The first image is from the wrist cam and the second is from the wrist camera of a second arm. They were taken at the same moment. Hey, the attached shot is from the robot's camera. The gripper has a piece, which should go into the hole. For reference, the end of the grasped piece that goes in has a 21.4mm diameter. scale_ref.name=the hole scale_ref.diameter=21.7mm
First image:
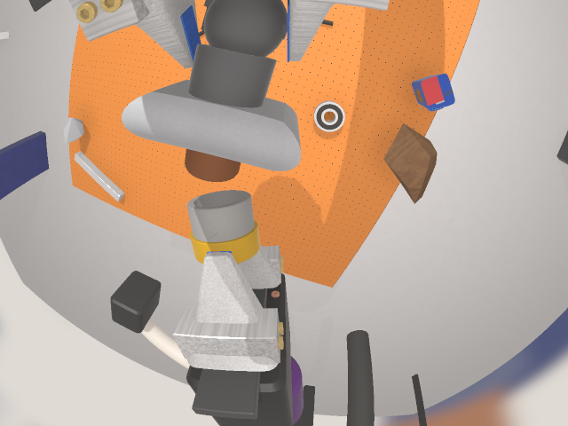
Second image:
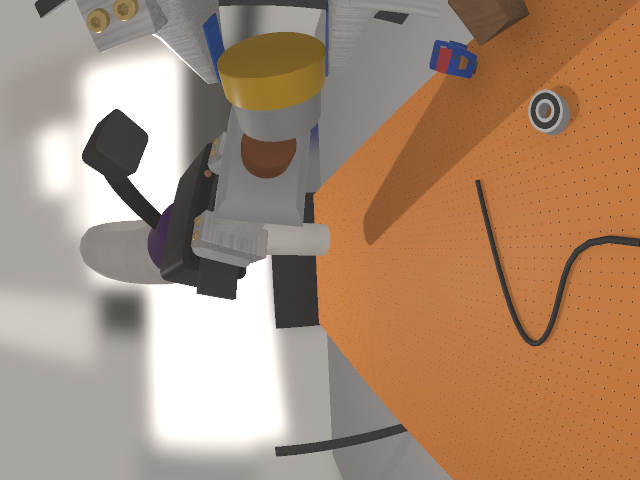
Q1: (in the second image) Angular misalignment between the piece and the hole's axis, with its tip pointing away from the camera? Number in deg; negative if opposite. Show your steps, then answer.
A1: Tip at (269, 142)
50 mm back along its center line: (260, 178)
If it were straight, that would be at (285, 210)
The difference has a component of 31.0 px farther from the camera
At about 1.51 px/mm, that's 31.0 / 1.51 = 20.5 mm
Its rear end leans asin(20.5 / 50) = 24° that way, so its tip points closer to the camera
Final answer: -24

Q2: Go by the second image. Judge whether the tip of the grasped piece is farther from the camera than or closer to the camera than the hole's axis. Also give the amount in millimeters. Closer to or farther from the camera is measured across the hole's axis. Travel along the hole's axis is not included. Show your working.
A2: The second image: tip at (269, 142), hole at (279, 114)
The first image: tip at (211, 167), hole at (218, 198)
Let g be the gap along the axis, d the offset away from the second image's camera, and s the offset to the right in the second image
s ≈ -5.4 mm
In the second image it looks 10.0 mm out along the axis: 0.79 g - 0.62 d - 0.02 s = 10.0
In the first image it looks -1.0 mm across the axis (right is positive): 0.86 d + 0.51 s = -1.0
Solving: g = 14.1 mm, d = 2.0 mm
Final answer: Farther, 2.0 mm

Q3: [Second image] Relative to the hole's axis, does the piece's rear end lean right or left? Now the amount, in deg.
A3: Left, 11°
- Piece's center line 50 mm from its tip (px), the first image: (242, 34)
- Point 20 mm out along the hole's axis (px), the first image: (212, 151)
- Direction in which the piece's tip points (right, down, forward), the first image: [-0.30, 0.78, 0.55]
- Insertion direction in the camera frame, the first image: [0.07, 0.95, 0.32]
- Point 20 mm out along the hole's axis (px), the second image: (285, 153)
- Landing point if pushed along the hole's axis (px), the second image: (263, 113)
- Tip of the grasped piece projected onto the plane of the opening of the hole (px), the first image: (216, 202)
